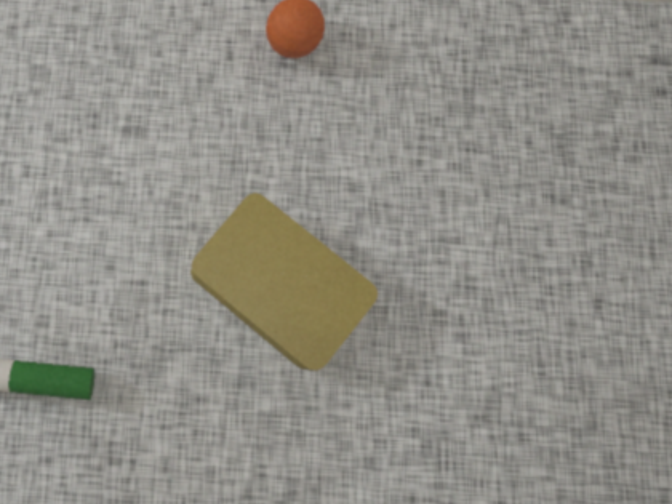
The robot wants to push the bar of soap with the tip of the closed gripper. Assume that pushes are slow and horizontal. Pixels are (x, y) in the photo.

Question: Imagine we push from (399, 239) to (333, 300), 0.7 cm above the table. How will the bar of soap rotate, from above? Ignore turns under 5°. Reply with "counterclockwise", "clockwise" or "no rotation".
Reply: clockwise
